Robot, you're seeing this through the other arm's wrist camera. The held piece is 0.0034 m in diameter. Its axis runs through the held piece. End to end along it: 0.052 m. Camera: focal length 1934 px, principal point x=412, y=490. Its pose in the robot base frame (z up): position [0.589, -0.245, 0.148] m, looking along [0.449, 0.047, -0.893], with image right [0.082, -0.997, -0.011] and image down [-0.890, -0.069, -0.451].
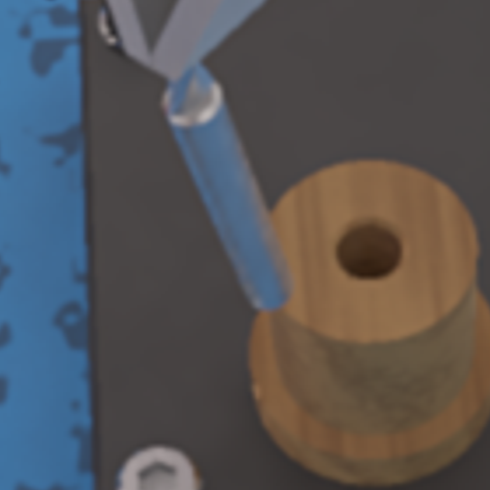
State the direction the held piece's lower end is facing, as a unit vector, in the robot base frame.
[0.08, -0.11, -0.99]

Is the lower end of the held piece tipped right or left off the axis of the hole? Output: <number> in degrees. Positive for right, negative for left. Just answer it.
7

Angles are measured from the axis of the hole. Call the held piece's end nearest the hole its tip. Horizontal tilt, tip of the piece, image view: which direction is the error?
Right

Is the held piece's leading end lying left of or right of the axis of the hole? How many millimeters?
Left, 7.2 mm

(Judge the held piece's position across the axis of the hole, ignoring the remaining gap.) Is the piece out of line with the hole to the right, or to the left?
left

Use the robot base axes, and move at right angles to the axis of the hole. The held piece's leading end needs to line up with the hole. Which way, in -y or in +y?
-y

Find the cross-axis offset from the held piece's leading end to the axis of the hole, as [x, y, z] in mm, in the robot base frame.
[7.2, -5.9, 0.0]

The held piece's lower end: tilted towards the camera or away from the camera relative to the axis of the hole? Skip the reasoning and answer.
Away

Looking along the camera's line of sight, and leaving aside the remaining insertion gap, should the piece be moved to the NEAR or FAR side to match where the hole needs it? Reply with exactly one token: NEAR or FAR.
FAR

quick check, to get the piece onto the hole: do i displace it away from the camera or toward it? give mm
away from the camera, 6.0 mm
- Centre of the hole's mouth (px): x=368, y=249
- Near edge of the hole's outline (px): x=372, y=277
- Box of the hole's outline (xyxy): [335, 221, 402, 277]
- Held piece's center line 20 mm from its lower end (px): x=204, y=128
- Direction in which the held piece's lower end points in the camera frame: [0.13, 0.38, 0.91]
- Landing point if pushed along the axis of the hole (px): x=276, y=328
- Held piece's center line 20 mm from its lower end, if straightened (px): x=245, y=107
